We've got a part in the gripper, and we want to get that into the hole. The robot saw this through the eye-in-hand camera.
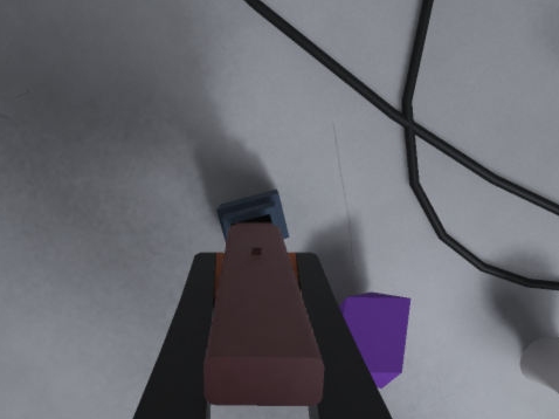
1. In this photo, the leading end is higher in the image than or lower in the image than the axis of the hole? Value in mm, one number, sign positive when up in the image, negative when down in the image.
0.4
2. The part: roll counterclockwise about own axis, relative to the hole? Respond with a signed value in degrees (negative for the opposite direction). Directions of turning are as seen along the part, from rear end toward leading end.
-15
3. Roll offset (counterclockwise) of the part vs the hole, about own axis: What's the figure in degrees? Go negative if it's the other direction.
-15
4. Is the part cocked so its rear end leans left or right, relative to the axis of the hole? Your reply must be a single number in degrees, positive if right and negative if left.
1
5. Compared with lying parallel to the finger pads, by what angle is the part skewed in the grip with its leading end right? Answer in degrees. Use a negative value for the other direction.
1
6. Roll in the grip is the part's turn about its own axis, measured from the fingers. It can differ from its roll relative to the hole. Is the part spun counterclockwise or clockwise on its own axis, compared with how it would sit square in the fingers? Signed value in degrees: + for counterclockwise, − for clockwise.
0
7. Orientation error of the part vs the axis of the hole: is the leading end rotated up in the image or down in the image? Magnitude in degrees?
up, 3°
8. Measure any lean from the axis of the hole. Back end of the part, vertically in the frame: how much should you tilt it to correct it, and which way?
3°, up
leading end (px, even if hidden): [253, 230]
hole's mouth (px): [252, 229]
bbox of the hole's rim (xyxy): [230, 214, 274, 243]
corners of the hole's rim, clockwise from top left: [230, 224], [269, 214], [274, 233], [236, 243]
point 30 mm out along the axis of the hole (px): [251, 249]
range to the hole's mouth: 13.7 cm
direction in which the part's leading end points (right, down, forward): [0.02, -0.33, 0.94]
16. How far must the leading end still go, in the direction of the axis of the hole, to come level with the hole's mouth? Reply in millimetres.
Unclear from nearly end-on: about 0 to 10 mm. A look from the side would settle it.
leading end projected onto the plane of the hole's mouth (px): [254, 227]
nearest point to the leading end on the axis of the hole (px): [252, 231]
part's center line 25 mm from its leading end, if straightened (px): [252, 247]
